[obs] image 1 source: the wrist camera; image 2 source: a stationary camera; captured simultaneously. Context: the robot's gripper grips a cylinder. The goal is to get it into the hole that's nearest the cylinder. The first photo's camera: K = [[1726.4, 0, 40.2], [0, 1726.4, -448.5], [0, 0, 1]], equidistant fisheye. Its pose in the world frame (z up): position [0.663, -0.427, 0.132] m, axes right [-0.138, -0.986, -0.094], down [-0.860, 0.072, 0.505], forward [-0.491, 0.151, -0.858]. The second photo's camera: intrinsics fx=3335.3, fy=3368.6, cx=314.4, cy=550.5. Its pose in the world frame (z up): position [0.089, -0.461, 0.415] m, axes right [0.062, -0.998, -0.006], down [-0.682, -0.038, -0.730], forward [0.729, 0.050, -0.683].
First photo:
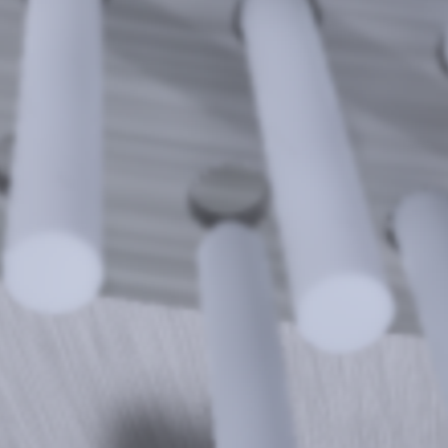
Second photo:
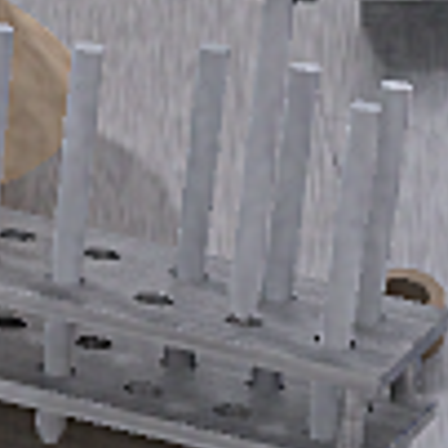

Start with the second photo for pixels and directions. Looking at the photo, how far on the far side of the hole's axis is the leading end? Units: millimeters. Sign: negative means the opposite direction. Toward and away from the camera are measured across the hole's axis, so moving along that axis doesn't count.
-2.5

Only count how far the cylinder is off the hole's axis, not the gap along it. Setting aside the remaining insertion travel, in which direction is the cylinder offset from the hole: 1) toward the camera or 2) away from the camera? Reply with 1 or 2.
1

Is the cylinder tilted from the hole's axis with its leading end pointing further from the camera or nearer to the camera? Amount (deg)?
0.0°

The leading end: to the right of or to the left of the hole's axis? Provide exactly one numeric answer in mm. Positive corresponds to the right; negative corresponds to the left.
-0.5
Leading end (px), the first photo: [229, 233]
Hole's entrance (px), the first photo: [230, 200]
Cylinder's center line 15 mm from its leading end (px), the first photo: [242, 334]
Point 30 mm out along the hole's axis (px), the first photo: [259, 414]
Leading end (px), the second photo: [241, 317]
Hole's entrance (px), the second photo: [243, 319]
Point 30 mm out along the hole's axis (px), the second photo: [263, 155]
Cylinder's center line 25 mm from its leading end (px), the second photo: [258, 180]
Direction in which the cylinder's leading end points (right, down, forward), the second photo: [-0.12, 0.92, 0.38]
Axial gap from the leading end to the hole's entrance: 1.3 mm
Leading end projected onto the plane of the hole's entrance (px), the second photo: [240, 324]
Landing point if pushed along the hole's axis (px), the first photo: [228, 226]
